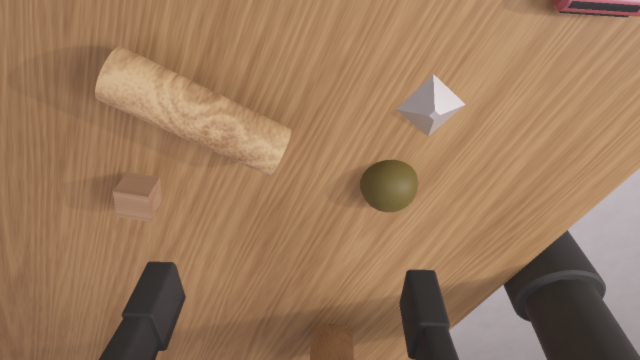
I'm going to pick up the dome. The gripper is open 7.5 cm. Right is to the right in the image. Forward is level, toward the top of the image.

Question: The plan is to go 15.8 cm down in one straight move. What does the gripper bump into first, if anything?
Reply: Nothing
